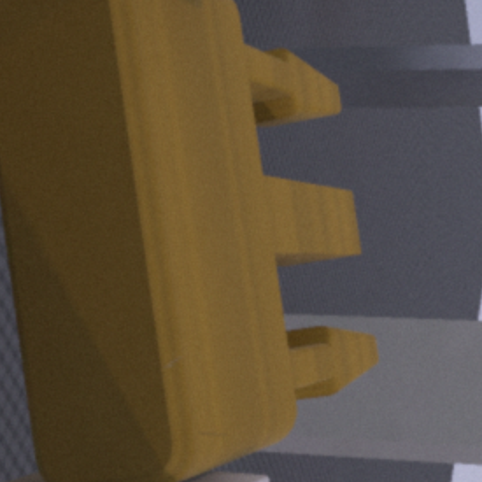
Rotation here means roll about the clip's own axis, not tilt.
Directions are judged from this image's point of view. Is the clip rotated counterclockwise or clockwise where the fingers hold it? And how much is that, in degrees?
counterclockwise, 10.0°
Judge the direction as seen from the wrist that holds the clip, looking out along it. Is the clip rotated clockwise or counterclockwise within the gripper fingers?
counterclockwise
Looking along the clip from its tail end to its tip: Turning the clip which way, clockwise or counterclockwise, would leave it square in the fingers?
clockwise
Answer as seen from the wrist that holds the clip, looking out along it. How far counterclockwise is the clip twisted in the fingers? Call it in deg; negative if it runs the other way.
10.0
